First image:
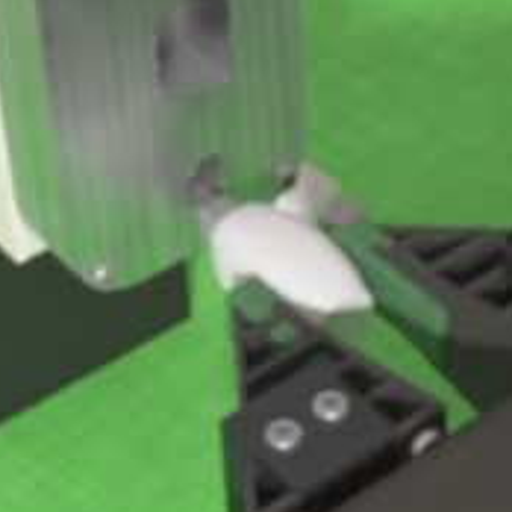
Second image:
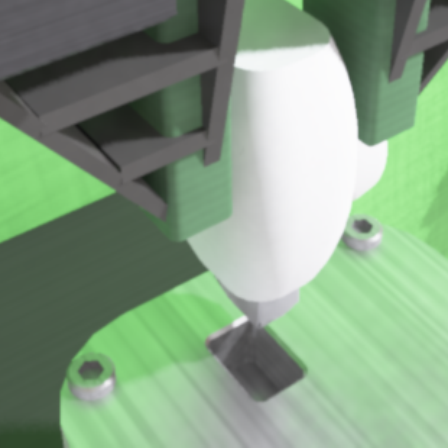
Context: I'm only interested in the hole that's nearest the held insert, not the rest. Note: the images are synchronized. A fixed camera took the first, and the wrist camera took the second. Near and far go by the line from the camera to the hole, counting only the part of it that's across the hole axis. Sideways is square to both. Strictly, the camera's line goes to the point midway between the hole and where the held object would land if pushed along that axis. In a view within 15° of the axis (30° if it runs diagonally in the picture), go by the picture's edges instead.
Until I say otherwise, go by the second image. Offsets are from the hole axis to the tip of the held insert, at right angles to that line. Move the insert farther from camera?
No

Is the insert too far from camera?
Yes

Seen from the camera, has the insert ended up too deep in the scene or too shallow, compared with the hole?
Too deep
